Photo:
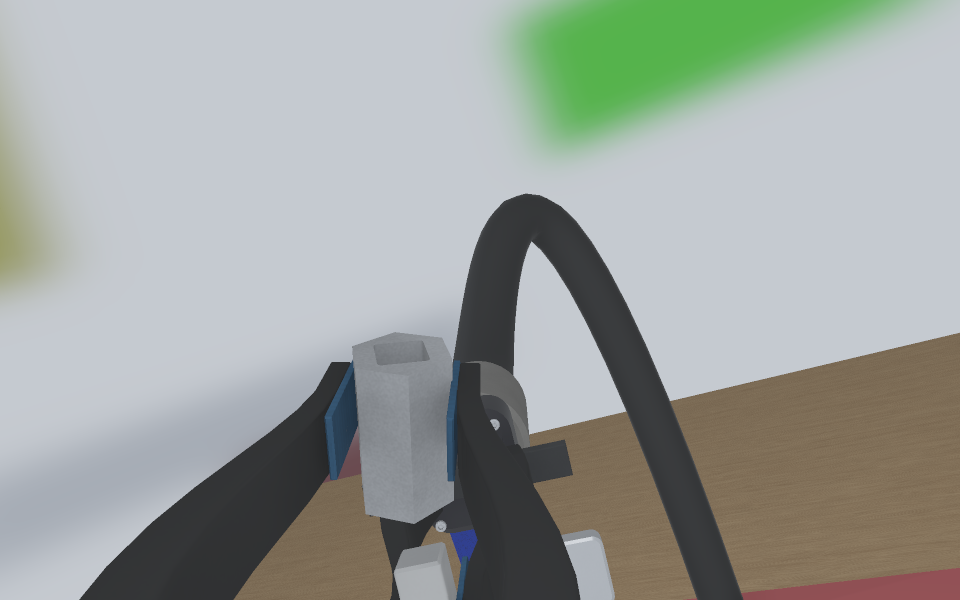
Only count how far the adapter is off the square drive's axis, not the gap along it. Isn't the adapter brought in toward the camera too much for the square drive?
No
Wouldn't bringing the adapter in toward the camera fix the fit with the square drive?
Yes
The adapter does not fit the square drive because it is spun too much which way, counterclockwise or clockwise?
counterclockwise
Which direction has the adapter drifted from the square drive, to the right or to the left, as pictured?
It has drifted to the right.
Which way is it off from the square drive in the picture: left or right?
Right
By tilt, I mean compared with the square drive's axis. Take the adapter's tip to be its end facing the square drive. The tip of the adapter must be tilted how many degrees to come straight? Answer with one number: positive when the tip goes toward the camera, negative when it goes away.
+20°
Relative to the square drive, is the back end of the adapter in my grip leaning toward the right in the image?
Yes
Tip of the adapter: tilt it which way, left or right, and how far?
9° to the right
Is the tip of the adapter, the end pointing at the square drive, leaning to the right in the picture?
No
